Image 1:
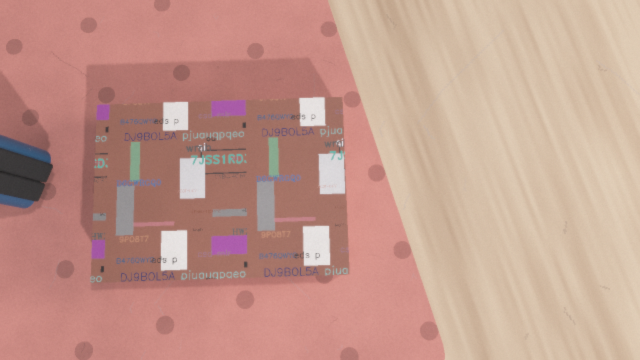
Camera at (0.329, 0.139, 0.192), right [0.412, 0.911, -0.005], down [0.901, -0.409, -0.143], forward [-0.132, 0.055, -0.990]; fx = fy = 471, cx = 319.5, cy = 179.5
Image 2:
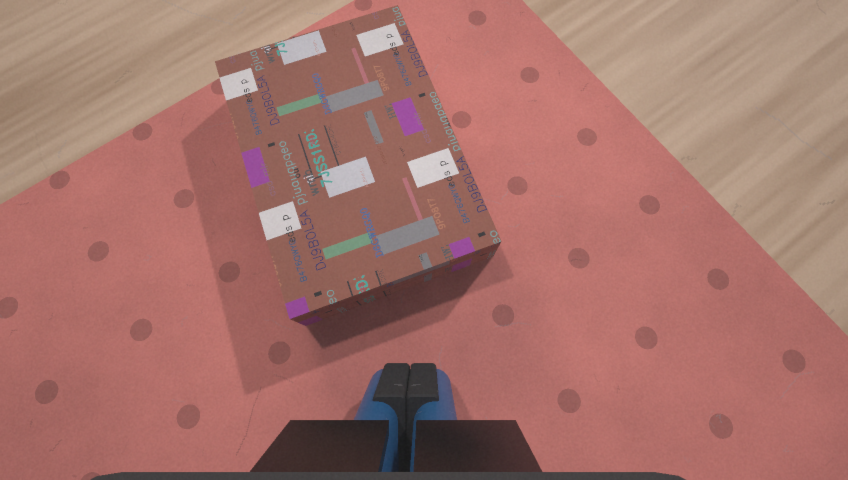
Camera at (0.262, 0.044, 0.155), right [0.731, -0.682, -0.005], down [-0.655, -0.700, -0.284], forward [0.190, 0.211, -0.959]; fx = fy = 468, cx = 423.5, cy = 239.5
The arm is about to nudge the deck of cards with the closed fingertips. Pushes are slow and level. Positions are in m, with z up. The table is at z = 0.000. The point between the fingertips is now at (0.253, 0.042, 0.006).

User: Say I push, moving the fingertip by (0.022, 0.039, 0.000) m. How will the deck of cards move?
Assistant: It slides along with almost no turn.

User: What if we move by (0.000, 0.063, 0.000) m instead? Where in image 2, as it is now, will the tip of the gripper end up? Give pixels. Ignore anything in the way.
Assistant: (281, 255)
